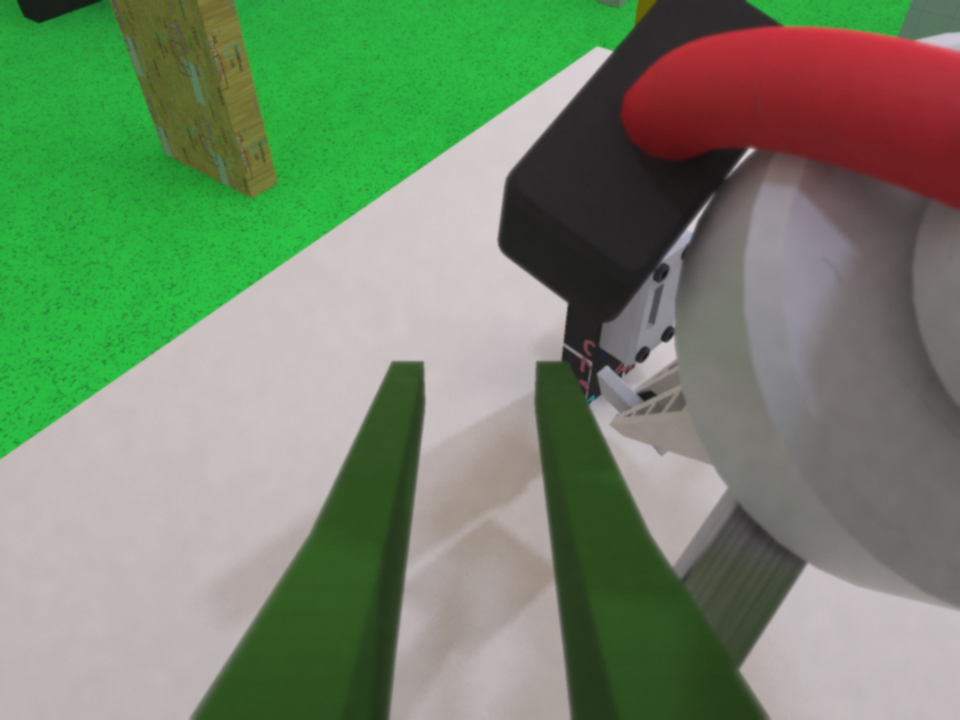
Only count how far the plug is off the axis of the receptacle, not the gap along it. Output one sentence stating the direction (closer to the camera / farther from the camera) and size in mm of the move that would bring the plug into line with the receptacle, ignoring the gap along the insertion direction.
Move it 4.3 mm farther from the camera.
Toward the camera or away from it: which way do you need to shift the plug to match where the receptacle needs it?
Away
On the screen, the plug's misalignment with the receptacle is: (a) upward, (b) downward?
(b) downward
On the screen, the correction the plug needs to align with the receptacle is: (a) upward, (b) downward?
(a) upward
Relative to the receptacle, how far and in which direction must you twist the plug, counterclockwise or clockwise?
Twist it 22° clockwise.
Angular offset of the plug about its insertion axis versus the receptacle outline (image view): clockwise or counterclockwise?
counterclockwise
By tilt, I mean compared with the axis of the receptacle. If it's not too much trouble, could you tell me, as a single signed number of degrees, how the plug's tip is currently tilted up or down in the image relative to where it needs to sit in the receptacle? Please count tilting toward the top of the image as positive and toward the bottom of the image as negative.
+9°
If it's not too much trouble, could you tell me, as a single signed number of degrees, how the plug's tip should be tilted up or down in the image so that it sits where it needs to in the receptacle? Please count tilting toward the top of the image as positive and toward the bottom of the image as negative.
-9°
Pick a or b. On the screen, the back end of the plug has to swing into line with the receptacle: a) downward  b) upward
b
